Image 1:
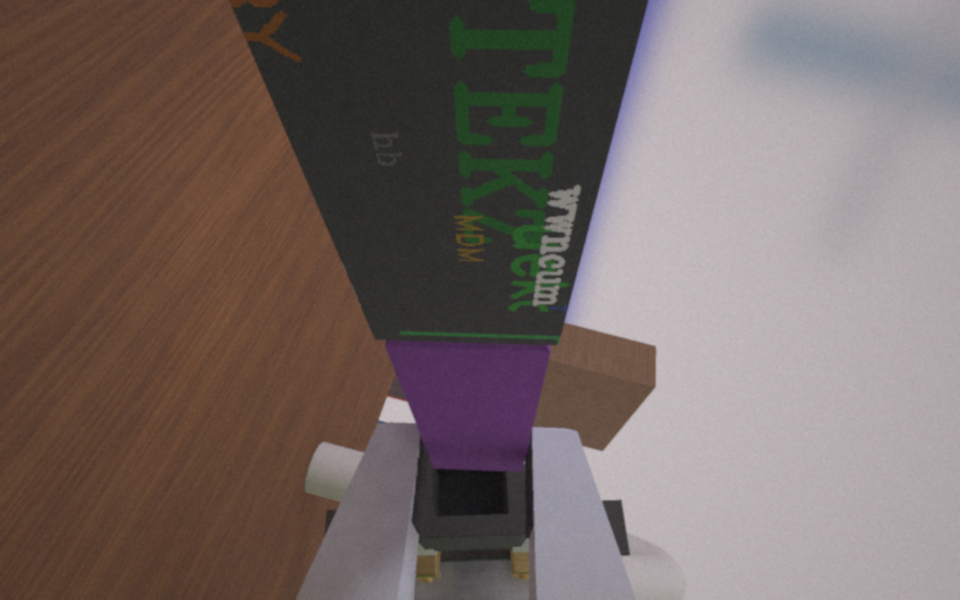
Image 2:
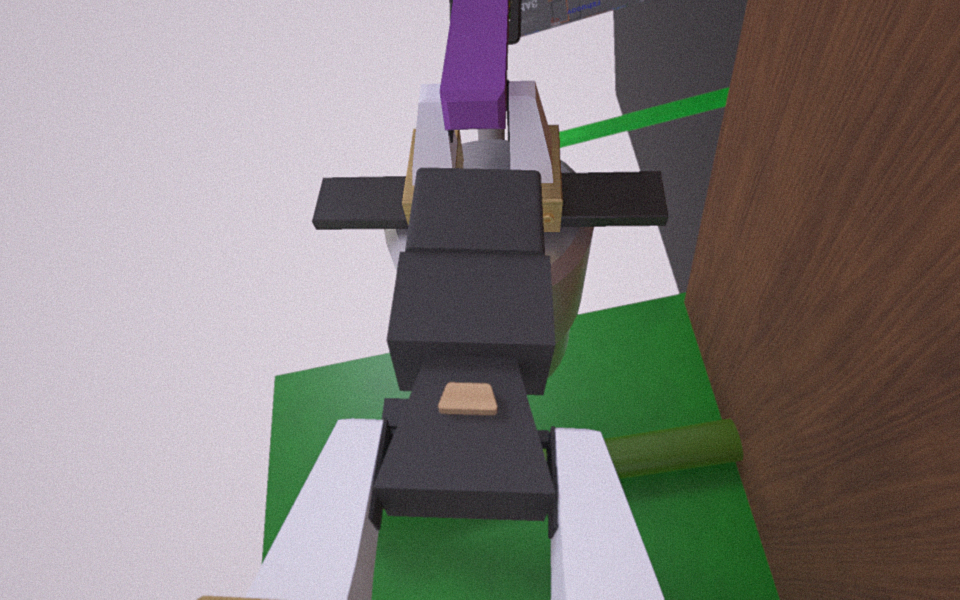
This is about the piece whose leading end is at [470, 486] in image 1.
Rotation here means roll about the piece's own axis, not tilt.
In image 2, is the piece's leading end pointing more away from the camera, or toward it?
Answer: Away
